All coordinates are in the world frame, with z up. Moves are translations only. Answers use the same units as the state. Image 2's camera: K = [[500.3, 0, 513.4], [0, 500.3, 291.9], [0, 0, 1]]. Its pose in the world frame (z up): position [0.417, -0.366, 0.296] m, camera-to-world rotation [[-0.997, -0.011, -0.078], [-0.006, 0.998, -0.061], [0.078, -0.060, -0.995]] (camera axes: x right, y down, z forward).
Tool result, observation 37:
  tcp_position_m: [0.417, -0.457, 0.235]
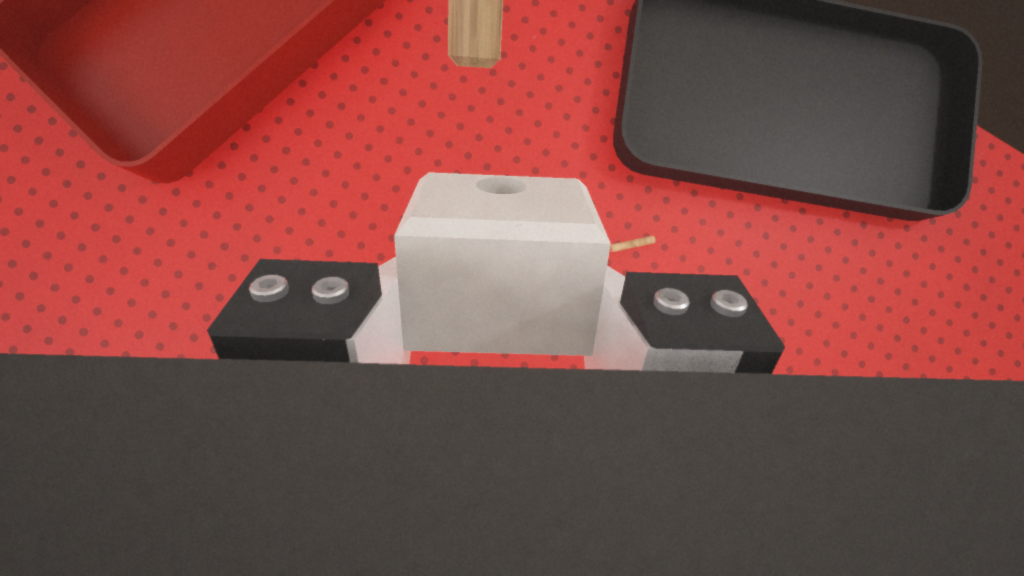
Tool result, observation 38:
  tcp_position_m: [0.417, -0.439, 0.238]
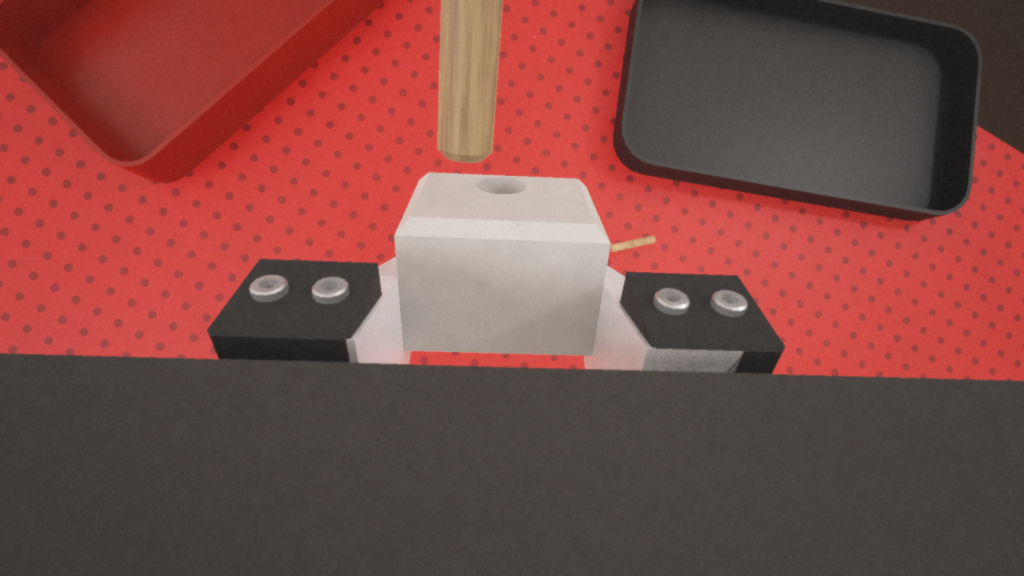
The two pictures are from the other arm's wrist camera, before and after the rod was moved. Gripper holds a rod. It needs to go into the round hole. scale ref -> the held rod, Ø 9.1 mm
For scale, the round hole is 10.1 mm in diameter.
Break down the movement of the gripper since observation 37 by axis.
[0.000, 0.018, 0.003]
